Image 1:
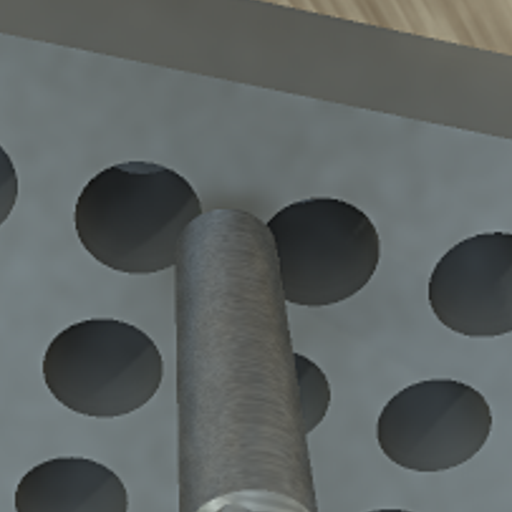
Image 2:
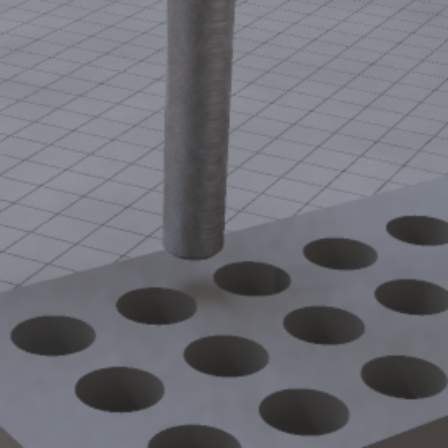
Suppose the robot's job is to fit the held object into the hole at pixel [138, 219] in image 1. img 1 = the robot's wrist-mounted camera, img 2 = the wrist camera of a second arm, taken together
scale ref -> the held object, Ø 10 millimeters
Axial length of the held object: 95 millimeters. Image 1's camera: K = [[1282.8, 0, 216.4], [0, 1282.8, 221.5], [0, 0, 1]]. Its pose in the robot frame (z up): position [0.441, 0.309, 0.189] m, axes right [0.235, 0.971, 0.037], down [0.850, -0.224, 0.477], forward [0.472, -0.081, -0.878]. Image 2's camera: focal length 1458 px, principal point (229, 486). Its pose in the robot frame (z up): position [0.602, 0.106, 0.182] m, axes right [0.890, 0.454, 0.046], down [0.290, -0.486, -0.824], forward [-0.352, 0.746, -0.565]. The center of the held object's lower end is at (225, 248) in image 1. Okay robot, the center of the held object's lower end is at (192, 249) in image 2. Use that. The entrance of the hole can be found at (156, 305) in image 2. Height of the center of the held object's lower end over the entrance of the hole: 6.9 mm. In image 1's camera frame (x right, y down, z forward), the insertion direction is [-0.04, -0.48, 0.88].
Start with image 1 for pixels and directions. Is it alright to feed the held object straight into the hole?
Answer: No. Move the held object 9 mm to the left. Then push it straight in.
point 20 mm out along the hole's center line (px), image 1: (134, 325)
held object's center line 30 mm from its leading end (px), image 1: (241, 440)
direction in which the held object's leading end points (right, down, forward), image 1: [-0.04, -0.48, 0.88]
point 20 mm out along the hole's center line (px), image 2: (159, 189)
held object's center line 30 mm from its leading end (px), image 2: (199, 67)
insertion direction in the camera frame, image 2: [-0.05, 0.82, 0.56]
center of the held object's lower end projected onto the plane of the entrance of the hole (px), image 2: (191, 288)
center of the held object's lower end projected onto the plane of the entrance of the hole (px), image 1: (222, 215)
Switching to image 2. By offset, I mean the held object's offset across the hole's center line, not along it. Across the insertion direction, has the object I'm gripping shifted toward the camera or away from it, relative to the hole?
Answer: It has shifted away from the camera.
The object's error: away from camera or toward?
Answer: Away from the camera.
